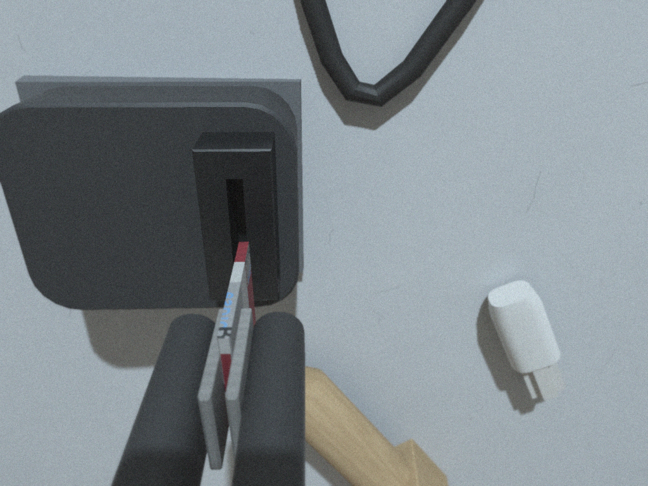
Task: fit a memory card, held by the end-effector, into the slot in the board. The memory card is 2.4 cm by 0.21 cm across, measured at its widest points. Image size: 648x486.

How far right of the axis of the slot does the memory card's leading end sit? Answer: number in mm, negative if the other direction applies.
4.8
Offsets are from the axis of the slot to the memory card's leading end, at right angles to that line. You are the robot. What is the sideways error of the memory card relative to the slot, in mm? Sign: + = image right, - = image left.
+4.8 mm
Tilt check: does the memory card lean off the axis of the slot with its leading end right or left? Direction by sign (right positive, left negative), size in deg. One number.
0
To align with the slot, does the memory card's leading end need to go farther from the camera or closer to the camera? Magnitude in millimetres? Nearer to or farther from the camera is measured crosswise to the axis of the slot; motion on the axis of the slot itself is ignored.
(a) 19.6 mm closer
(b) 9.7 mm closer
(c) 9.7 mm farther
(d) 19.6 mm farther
b
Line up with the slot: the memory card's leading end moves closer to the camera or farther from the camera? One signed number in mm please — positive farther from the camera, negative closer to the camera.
-9.7
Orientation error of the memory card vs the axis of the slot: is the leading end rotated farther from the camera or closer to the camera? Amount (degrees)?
Closer, 2 deg
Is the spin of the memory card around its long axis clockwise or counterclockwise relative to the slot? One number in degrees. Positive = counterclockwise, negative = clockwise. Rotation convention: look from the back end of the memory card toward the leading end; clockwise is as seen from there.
1
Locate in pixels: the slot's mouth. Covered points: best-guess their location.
[238, 231]
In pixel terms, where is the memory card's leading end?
[248, 287]
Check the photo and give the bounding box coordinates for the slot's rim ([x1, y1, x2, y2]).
[225, 179, 249, 278]
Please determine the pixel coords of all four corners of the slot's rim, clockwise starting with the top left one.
[225, 179], [242, 179], [249, 278], [234, 278]
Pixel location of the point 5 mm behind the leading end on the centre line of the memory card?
[246, 300]
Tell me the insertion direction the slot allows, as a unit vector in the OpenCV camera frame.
[-0.04, -0.47, 0.88]
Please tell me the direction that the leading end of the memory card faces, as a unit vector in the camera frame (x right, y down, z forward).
[-0.03, -0.49, 0.87]
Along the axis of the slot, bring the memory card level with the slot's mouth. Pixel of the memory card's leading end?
[251, 270]
